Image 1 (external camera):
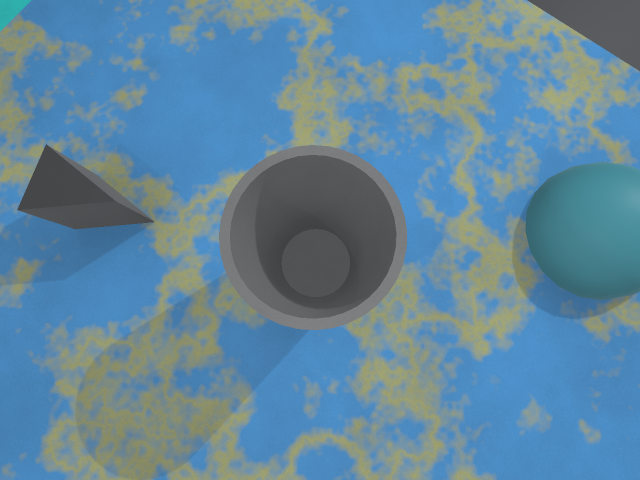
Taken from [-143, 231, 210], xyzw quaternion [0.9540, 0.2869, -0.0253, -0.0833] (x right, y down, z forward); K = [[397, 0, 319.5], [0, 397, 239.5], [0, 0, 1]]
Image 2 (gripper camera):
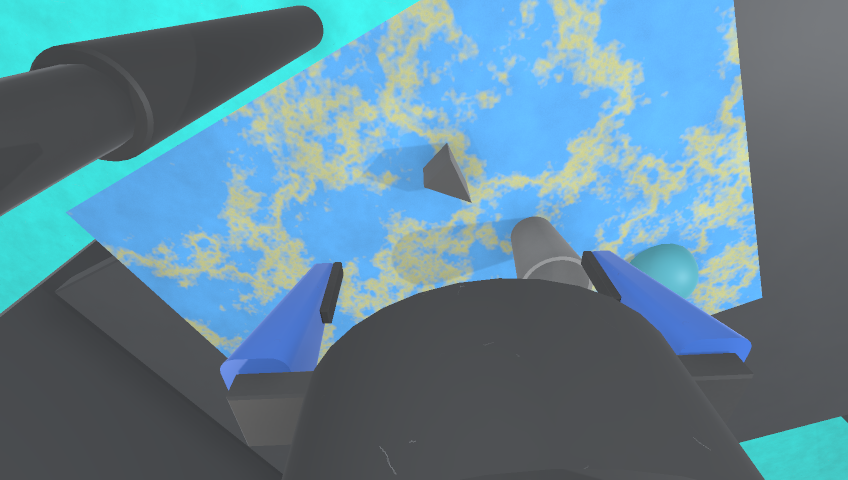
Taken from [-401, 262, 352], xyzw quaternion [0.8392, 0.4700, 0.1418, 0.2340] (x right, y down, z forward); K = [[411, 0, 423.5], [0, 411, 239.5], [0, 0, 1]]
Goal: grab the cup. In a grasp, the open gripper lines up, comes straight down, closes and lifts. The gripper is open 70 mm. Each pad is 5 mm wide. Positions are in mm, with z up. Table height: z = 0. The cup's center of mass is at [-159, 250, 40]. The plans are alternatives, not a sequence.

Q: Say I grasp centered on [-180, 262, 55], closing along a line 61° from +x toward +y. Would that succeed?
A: No

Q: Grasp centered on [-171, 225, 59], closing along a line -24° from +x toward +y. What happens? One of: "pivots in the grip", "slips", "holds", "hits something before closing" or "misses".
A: slips

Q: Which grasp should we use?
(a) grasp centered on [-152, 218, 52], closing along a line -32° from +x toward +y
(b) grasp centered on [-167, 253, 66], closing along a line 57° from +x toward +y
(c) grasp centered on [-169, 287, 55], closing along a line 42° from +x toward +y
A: (b)

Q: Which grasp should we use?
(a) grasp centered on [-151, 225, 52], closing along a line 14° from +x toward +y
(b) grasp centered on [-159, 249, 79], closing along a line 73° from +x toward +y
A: (b)

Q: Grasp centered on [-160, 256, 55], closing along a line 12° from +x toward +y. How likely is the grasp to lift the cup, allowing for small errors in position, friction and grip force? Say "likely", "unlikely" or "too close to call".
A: likely

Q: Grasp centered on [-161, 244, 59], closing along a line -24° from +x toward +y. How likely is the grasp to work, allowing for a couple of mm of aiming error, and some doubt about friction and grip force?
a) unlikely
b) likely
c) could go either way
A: b

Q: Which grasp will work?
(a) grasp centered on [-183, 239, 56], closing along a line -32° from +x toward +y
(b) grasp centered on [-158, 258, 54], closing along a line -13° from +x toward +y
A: (b)

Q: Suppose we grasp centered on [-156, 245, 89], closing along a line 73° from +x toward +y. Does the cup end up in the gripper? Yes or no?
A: No
